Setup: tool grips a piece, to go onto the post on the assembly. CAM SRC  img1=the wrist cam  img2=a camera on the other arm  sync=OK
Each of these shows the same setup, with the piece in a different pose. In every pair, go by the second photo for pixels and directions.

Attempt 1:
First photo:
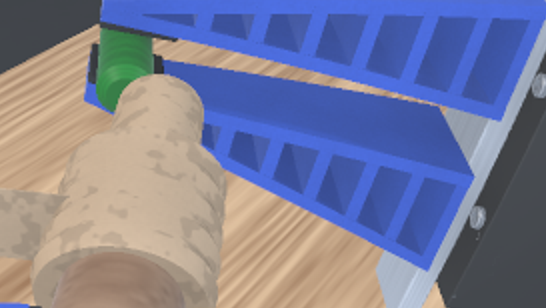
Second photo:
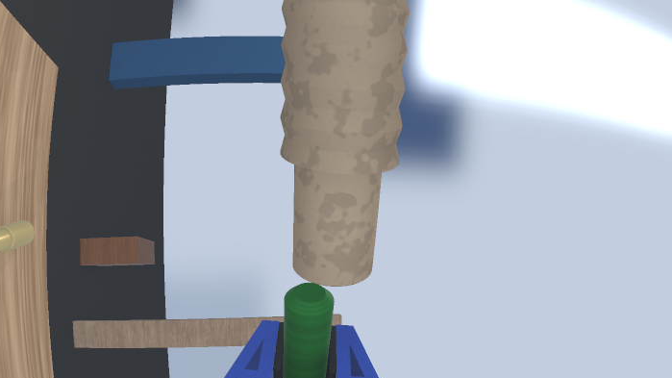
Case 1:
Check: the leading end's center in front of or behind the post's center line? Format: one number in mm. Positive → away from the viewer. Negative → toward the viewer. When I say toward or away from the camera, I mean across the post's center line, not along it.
-5.4
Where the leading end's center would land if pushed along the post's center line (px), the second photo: [328, 310]

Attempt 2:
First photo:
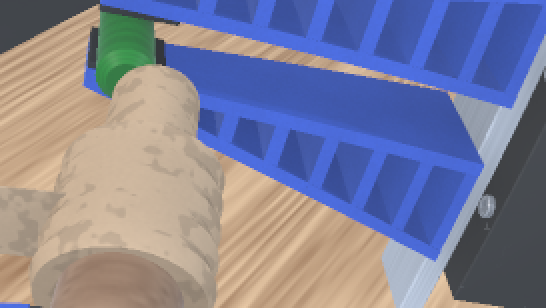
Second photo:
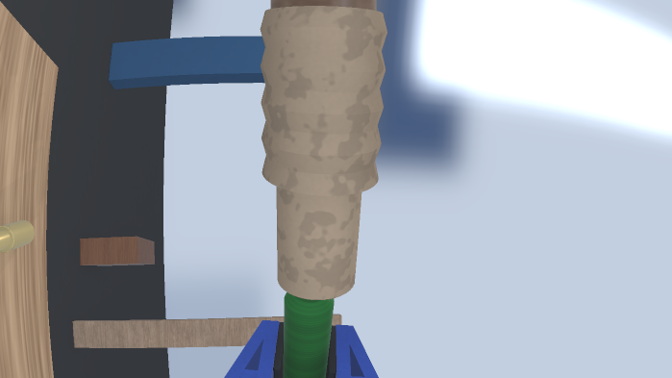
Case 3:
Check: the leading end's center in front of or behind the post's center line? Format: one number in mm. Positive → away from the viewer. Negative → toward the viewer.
-5.1
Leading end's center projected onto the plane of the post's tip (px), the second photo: [314, 308]

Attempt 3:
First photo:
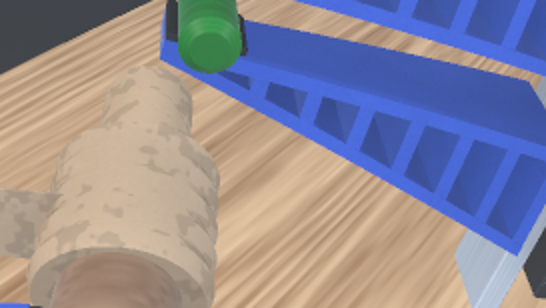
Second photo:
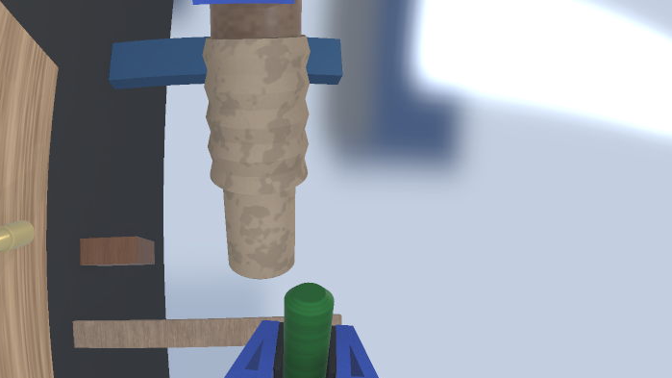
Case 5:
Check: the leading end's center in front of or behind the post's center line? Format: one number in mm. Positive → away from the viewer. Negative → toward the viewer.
+8.7
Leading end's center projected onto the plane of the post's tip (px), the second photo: [261, 267]

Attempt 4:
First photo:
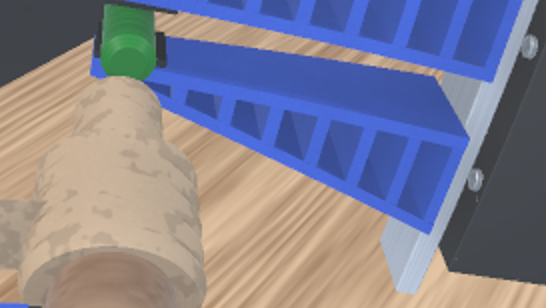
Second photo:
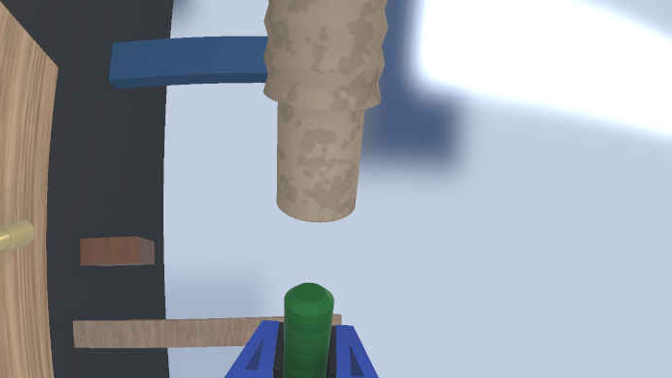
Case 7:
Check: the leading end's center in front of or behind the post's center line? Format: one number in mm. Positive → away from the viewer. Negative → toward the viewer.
+1.6
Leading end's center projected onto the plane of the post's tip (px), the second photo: [310, 287]
